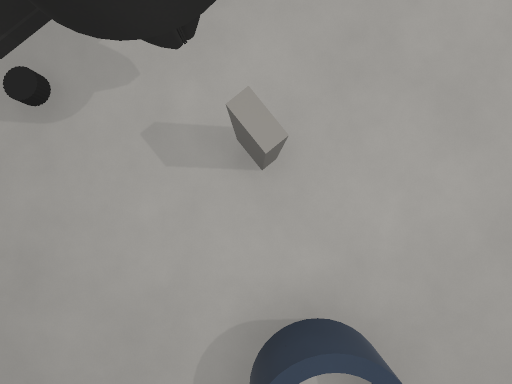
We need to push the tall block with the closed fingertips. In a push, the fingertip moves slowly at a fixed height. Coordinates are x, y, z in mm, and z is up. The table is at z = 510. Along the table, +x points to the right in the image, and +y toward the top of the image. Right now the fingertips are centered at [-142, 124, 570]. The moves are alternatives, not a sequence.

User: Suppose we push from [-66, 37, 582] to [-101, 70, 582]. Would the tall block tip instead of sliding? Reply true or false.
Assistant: true

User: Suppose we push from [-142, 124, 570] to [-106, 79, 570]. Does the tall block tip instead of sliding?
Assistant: Yes.

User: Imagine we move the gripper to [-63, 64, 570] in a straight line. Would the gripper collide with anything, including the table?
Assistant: Yes

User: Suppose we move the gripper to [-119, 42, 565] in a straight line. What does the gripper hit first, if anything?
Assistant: The tall block

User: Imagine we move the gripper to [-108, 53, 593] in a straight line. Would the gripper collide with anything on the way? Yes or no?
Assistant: Yes
